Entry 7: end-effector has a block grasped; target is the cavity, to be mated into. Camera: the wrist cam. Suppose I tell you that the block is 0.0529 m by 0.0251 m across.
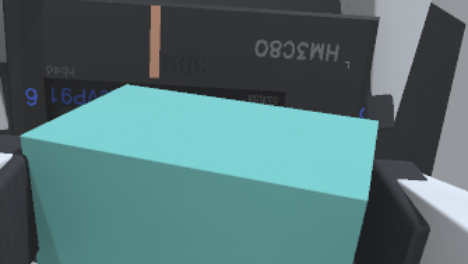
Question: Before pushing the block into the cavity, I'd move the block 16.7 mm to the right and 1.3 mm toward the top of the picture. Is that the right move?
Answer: Not yet. That move goes the wrong way. Swing the block's back end 20 deg to the right and 8 deg toward the top of the picture, pivoting on its leading end. Shift the block 16.7 mm to the left and 1.3 mm toward the top of the picture. Then slide it straight in.
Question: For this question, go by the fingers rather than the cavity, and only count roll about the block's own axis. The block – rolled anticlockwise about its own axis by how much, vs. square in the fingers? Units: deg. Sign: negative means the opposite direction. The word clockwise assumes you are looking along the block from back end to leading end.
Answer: 0
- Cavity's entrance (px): (163, 144)
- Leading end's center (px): (238, 159)
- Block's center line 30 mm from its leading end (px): (190, 220)
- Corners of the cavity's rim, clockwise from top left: (43, 77), (285, 91), (273, 204), (48, 193)
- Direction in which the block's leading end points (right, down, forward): [0.33, -0.46, 0.83]
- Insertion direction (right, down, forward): [-0.02, -0.34, 0.94]
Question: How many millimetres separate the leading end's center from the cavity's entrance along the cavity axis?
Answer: Can't tell exactly from nearly end-on: roughly 5 to 18 mm. A look from the side would help.
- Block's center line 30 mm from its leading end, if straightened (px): (255, 199)
